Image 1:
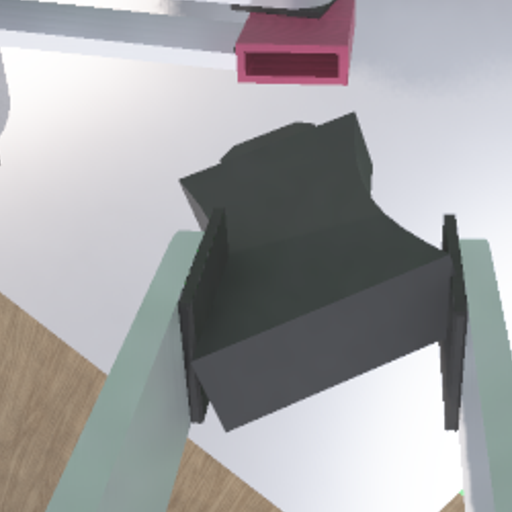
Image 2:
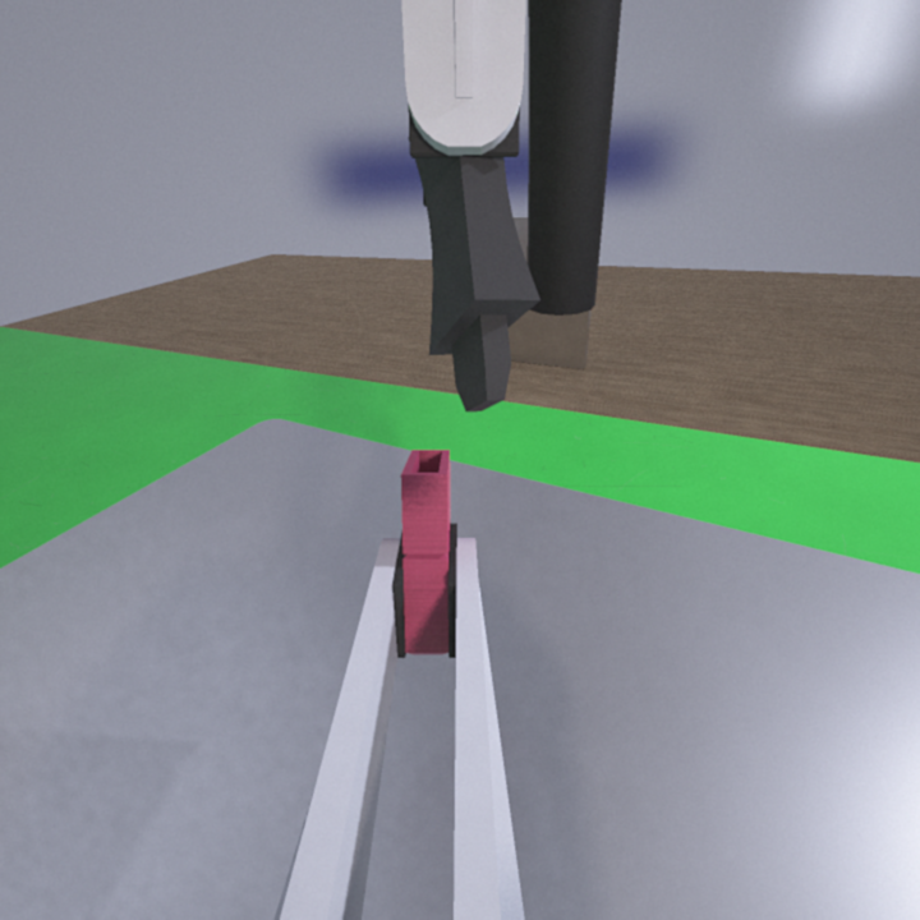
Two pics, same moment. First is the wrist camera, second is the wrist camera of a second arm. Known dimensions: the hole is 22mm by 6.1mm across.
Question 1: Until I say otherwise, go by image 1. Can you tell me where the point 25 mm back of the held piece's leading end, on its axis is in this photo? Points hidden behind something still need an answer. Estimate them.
(284, 189)
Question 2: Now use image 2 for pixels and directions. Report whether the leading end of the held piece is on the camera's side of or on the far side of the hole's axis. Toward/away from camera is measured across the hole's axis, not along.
camera's side
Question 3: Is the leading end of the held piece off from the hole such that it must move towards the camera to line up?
no
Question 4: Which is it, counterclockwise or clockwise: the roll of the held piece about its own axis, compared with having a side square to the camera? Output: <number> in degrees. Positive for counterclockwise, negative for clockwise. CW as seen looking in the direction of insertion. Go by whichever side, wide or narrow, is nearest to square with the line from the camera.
+20
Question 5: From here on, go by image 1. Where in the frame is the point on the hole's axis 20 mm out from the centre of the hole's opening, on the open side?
(281, 102)
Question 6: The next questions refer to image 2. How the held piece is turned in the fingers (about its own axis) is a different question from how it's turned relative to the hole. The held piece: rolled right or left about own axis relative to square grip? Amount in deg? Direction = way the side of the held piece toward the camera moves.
18° right
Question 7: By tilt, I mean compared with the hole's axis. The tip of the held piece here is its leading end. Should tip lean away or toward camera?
away
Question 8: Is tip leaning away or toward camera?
toward
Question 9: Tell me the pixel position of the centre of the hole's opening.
(428, 460)
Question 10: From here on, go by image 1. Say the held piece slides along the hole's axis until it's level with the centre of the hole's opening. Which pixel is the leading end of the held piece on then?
(275, 114)
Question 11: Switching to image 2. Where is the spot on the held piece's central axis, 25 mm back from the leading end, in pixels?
(473, 296)
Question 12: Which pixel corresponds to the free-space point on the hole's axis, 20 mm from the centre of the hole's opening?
(426, 375)
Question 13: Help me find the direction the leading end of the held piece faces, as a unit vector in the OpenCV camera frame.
[0.10, 0.99, -0.05]
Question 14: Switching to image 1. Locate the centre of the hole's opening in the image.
(292, 64)
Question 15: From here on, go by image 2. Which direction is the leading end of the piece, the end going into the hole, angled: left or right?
right
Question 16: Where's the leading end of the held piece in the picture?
(484, 406)
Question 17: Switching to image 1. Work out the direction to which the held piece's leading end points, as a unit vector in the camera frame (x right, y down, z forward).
[-0.24, -0.34, 0.91]
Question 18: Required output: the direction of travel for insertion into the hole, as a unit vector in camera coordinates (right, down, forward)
[0.03, -0.43, 0.90]
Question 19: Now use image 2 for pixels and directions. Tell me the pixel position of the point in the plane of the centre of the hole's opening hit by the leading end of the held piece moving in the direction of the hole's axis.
(483, 465)
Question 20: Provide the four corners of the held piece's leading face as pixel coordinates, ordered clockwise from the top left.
(465, 412), (487, 400), (504, 399), (481, 411)
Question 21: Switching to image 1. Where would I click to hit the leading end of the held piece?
(267, 141)
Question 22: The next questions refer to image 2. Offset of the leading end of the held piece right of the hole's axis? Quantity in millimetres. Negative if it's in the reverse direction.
+13
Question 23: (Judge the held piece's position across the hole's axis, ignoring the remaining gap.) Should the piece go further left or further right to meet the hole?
left
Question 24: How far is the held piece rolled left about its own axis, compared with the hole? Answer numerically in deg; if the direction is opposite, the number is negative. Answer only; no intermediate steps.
-17
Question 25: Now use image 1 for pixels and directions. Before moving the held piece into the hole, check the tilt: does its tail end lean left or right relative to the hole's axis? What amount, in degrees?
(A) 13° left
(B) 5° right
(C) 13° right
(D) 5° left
C
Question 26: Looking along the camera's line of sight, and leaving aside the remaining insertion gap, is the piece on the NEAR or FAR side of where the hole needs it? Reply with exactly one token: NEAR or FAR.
FAR
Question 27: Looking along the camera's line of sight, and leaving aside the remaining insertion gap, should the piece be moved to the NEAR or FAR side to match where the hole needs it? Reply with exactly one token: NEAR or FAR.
NEAR
